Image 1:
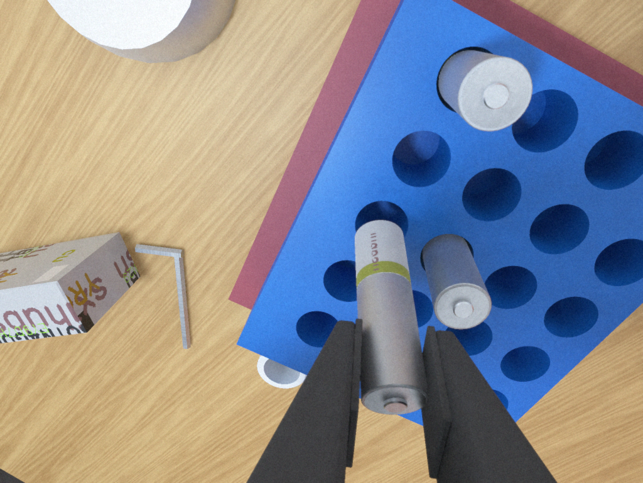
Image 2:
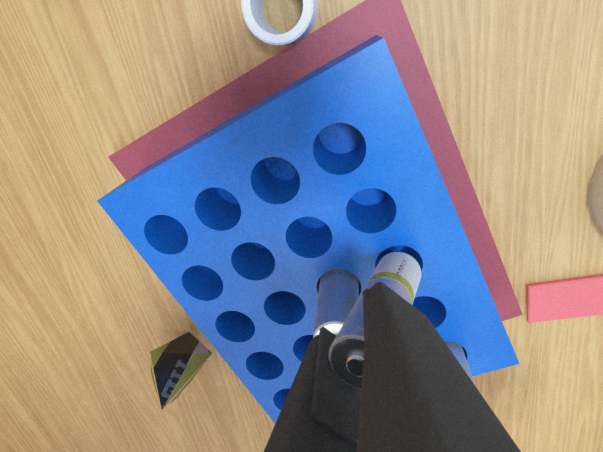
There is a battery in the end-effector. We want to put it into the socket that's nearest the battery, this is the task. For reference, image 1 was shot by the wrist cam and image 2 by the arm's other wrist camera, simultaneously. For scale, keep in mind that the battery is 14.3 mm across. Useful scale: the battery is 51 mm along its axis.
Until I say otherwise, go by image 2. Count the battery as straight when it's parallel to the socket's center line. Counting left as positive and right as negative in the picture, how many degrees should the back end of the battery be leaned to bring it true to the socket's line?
-15°

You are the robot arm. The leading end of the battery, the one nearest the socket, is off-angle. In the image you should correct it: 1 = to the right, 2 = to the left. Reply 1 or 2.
2

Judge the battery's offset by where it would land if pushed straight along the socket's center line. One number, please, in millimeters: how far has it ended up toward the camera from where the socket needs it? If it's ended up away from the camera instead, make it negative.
+1.5 mm

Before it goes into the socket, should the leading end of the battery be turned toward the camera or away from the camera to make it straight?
toward

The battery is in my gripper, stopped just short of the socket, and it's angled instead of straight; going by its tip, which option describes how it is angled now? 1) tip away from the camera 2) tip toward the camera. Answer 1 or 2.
1
